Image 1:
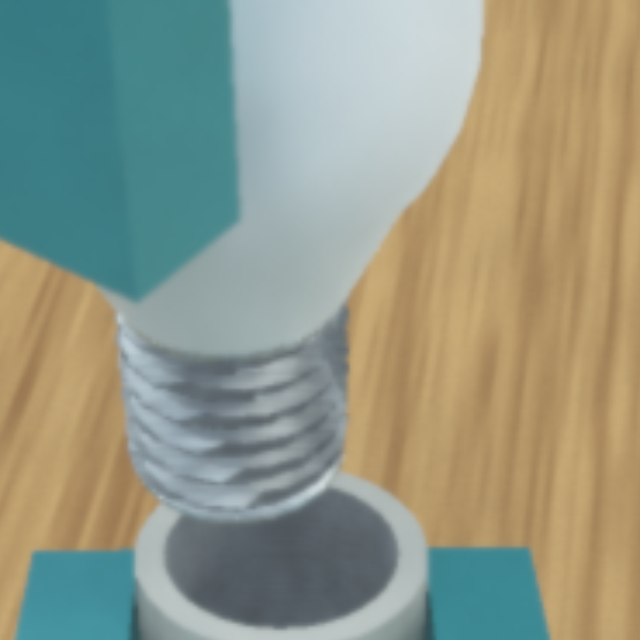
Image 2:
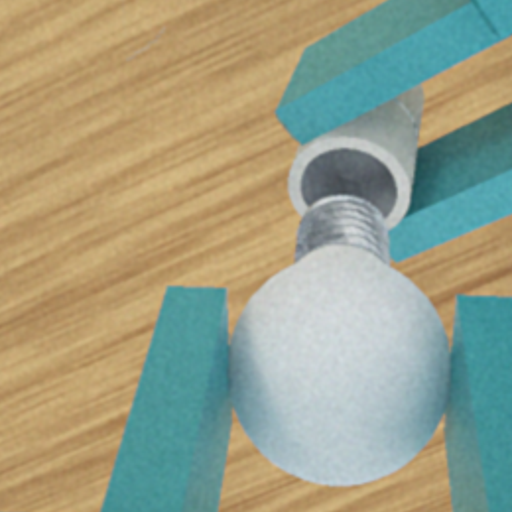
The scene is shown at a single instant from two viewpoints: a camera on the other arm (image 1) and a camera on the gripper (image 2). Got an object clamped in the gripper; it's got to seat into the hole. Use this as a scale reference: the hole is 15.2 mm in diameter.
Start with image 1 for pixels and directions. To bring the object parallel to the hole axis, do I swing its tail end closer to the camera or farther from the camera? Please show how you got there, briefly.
If it were straight, the object would be seen about 54° from end-on
It's seen about 46° from end-on
Its tail end leans 54 - 46 = 8° closer to the camera, so its leading end points farther from the camera
Answer: farther

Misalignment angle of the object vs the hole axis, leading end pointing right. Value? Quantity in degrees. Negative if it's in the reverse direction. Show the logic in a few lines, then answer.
Leading end at (238, 450)
10 mm back along its center line: (232, 329)
If it were straight, that would be at (235, 315)
The difference has a component of 3.1 px left
At about 16.74 px/mm, that's 3.1 / 16.74 = 0.2 mm
Its tail end leans asin(0.2 / 10) = 1° that way, so its leading end points right
Answer: 1

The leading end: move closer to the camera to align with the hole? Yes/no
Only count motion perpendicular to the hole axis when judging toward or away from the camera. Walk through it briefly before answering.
Image 1: leading end at (238, 450), hole at (281, 550)
Image 2: leading end at (342, 232), hole at (348, 190)
Let g be the gap along the axis, d the offset away from image 1's camera, and s the offset to the right in image 1
s ≈ -2.6 mm
In image 1 it looks 6.3 mm out along the axis: 0.78 g + 0.63 d + 0.01 s = 6.3
In image 2 it looks 0.7 mm across the axis (right is positive): -0.68 d - 0.74 s = 0.7
Solving: g = 6.7 mm, d = 1.8 mm
Answer: yes

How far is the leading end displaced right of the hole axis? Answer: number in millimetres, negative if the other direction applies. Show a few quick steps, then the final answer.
Leading end at (238, 450), hole at (281, 550)
Gap along the axis ≈ 6.7 mm
Pushed straight in, it lands at (240, 532)
Its miss has a component of 40.1 px left
Scale that way ≈ 15.42 px/mm
Offset = 40.1 / 15.42 = 2.6 mm
Answer: -2.6
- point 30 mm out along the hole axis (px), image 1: (277, 126)
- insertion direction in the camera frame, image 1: [0.01, 0.84, 0.54]
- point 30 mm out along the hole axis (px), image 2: (316, 319)
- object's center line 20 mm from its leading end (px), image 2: (340, 314)
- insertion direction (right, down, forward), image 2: [0.17, -0.53, 0.83]
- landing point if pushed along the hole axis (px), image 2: (348, 207)

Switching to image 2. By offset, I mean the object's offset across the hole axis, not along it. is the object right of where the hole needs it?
yes

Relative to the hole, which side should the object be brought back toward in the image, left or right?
Left

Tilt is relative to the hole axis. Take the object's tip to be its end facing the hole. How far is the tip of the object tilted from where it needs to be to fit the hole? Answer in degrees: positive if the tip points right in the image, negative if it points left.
-6°

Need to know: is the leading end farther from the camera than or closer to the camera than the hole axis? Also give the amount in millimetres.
3.1 mm farther

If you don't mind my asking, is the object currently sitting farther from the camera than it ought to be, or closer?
farther
